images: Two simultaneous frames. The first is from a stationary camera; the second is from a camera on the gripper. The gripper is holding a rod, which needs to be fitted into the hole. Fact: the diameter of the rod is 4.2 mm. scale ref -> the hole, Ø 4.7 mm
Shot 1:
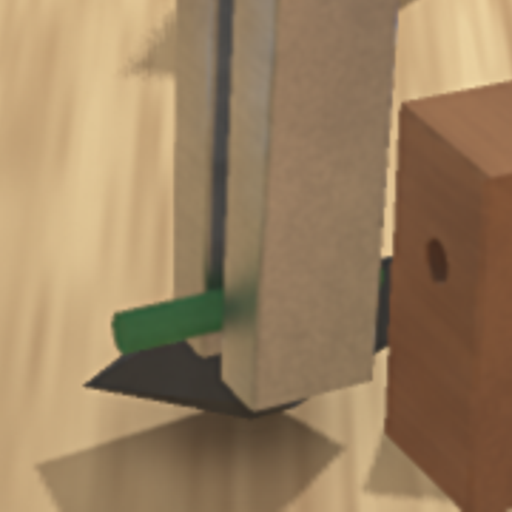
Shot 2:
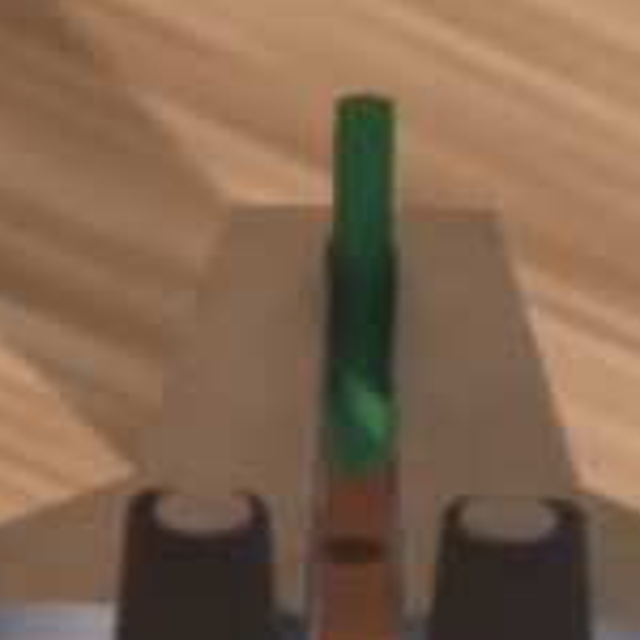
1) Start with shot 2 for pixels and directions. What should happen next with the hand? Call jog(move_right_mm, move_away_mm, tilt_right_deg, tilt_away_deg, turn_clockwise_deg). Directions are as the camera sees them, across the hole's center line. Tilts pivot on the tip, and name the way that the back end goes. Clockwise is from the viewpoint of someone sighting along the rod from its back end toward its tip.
jog(-0.1, 0.1, 0, 0, 0)
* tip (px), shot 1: (381, 272)
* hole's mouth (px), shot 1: (436, 261)
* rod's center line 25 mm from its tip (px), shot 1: (148, 326)
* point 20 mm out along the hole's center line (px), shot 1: (255, 303)
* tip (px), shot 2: (356, 473)
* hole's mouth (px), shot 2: (353, 548)
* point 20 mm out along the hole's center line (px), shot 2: (359, 293)
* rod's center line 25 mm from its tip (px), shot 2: (363, 142)
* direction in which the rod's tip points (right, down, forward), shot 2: [-0.01, 0.95, 0.32]
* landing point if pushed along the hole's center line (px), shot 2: (354, 549)
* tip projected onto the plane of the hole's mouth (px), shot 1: (435, 260)
